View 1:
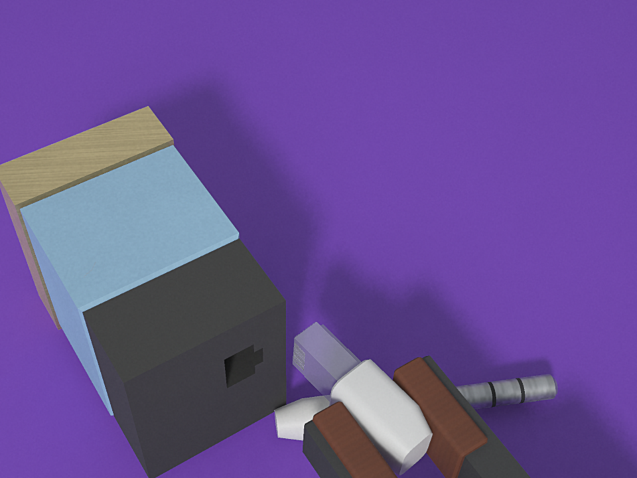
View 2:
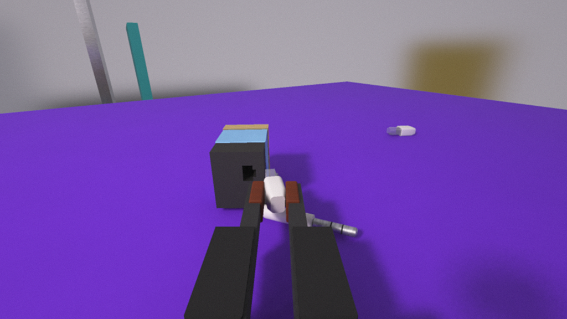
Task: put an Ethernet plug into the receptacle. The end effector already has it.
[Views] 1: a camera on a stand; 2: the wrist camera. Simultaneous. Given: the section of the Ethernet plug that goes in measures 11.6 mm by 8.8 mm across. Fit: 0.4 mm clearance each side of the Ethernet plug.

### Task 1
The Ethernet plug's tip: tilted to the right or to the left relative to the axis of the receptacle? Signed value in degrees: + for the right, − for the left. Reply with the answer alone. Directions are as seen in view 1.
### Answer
-8
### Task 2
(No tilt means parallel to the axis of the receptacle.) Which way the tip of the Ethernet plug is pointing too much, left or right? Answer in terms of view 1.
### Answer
It points too much to the left.
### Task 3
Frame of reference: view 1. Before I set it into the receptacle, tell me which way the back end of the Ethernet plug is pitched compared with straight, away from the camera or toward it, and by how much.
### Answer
Away from the camera by 5°
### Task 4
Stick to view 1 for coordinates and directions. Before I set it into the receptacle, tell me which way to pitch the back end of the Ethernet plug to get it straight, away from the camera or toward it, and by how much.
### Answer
Toward the camera by 5°
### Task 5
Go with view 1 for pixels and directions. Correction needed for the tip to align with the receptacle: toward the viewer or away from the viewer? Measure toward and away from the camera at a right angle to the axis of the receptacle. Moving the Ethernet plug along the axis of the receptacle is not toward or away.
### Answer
toward
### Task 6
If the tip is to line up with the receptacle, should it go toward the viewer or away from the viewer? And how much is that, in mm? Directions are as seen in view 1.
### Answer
toward, 7 mm
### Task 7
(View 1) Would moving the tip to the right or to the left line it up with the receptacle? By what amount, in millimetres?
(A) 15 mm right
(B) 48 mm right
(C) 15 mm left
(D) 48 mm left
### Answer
C
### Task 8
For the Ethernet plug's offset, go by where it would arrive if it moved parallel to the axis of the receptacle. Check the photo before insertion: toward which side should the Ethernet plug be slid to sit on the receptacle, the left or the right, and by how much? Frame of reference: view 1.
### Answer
The left, 15 mm
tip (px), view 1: (303, 342)
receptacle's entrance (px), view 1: (240, 366)
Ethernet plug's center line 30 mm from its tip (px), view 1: (395, 434)
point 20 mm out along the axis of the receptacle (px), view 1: (287, 436)
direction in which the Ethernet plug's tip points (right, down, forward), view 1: [-0.67, -0.61, 0.42]
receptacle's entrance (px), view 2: (247, 173)
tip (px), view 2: (270, 176)
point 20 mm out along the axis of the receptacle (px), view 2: (244, 186)
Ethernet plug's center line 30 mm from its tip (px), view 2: (276, 199)
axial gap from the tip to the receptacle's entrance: 1 mm
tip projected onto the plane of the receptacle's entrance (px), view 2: (270, 175)
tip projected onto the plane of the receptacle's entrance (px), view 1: (301, 339)
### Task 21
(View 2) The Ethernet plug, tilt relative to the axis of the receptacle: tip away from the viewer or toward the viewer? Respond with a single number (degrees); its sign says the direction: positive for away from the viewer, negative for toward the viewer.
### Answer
0
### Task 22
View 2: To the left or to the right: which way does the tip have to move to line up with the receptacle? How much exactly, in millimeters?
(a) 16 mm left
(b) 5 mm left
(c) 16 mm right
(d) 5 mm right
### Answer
a
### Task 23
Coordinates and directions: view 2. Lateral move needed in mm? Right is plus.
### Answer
-16 mm
